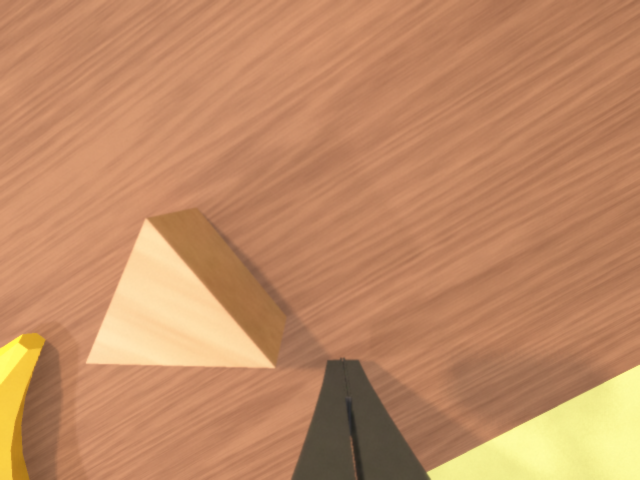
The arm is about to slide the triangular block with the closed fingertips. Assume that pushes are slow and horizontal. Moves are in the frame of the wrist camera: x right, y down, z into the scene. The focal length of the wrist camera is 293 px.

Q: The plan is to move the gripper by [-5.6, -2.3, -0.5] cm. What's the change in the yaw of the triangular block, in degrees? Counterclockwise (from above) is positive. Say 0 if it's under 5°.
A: 0

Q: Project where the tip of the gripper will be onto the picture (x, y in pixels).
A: [209, 325]
